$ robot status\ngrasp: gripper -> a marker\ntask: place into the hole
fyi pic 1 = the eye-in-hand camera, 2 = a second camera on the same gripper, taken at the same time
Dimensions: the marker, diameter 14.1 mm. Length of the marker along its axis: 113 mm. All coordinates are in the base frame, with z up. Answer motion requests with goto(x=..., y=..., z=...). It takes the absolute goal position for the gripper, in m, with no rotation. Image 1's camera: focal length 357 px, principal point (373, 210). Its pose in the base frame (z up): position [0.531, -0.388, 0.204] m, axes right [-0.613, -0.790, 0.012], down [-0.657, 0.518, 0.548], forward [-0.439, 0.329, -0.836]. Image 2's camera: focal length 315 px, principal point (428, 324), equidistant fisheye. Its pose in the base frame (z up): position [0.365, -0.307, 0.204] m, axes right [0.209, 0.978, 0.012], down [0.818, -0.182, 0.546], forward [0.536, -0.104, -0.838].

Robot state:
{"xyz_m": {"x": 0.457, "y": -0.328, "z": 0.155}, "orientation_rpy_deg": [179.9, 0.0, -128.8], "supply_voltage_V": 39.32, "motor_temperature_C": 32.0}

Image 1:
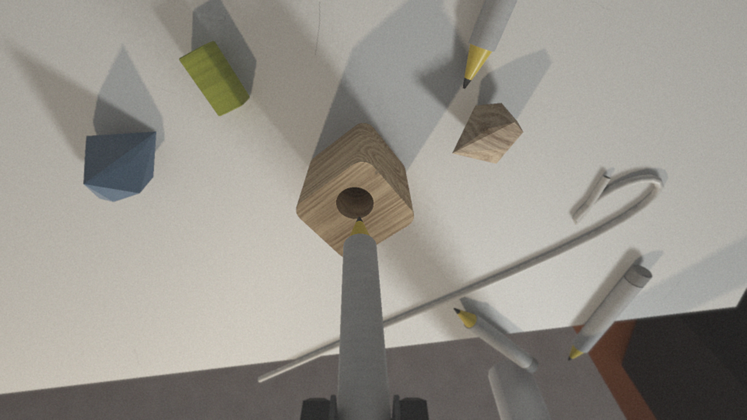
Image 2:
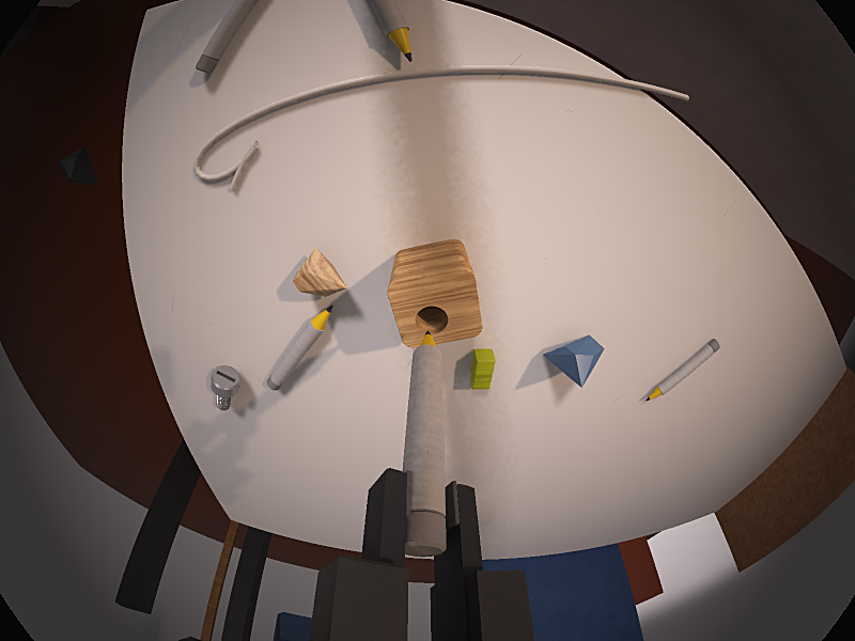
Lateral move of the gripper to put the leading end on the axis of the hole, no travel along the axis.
goto(x=0.458, y=-0.326, z=0.155)
